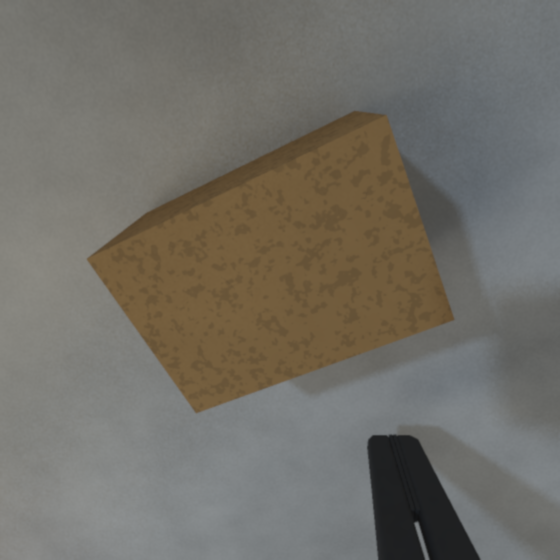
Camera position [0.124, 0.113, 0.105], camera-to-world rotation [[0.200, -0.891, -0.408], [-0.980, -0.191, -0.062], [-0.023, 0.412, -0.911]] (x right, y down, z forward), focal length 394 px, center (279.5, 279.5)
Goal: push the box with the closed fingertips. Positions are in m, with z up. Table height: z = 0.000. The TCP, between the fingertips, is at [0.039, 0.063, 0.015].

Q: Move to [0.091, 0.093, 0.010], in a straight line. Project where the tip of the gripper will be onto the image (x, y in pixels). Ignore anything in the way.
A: [338, 256]

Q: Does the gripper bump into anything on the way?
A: Yes.
